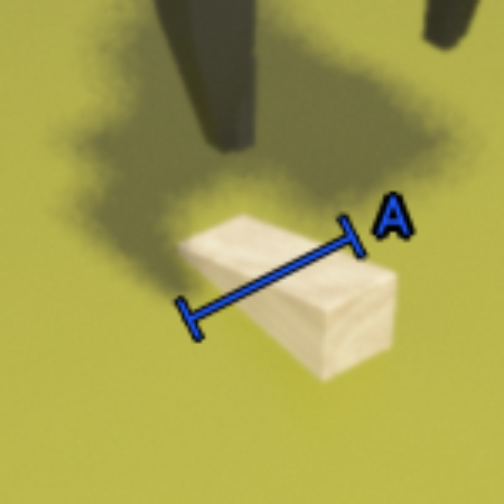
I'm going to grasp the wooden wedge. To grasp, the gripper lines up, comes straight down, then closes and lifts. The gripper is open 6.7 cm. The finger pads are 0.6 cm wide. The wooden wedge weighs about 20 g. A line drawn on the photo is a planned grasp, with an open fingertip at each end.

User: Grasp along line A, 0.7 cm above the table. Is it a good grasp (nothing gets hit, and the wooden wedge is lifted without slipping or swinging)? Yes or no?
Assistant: Yes
